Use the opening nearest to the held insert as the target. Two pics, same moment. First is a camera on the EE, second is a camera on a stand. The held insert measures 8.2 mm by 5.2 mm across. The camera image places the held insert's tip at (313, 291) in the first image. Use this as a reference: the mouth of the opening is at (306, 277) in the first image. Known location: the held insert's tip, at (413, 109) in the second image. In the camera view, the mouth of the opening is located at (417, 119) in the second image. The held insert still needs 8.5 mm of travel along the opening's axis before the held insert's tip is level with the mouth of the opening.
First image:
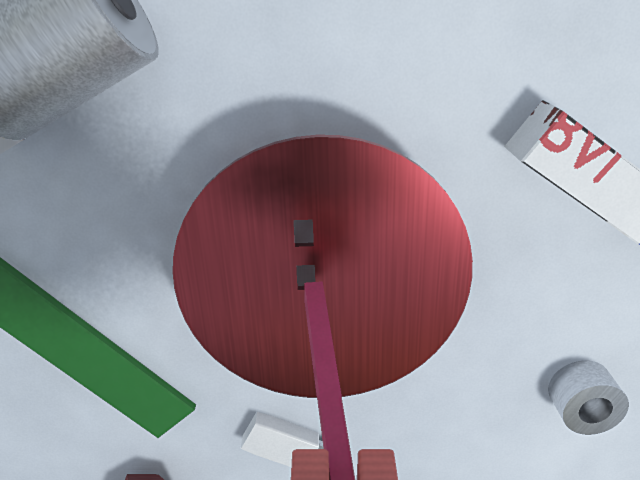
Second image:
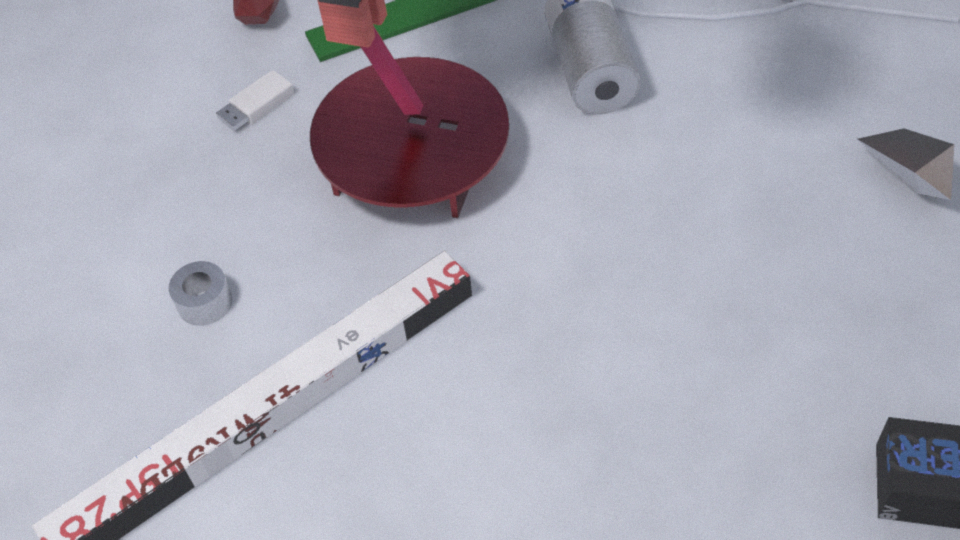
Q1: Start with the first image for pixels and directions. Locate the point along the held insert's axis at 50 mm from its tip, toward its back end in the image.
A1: (338, 460)
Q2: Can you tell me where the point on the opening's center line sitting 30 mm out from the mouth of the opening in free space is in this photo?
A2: (304, 336)
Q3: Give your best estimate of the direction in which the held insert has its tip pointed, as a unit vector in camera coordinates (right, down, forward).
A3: [-0.12, -0.68, 0.72]
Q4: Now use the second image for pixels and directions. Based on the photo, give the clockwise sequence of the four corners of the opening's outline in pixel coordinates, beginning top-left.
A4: (410, 113), (427, 116), (424, 125), (406, 122)
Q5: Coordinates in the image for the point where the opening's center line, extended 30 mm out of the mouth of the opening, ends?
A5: (410, 71)
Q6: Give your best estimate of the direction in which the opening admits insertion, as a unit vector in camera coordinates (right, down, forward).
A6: [0.06, 0.59, 0.80]
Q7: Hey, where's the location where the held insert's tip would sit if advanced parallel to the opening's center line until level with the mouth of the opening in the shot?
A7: (415, 122)
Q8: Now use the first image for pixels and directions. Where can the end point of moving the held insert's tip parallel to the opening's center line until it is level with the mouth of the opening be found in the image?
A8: (313, 277)
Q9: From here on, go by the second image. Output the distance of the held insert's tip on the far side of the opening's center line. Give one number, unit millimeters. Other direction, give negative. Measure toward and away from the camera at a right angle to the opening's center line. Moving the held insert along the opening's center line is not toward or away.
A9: -2.1
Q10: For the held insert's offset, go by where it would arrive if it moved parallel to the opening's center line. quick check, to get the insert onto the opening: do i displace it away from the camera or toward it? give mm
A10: away from the camera, 2.1 mm
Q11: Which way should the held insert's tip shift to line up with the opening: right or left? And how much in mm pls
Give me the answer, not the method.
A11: Right, 0.8 mm
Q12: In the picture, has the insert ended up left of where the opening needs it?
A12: Yes
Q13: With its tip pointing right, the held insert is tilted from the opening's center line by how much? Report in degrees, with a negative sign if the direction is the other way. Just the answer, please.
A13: 18
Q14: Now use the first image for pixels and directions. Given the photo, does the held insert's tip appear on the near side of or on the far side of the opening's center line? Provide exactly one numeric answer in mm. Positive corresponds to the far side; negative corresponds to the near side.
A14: -0.2
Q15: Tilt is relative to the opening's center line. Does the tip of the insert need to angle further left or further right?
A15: Further right
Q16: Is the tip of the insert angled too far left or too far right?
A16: Too far left
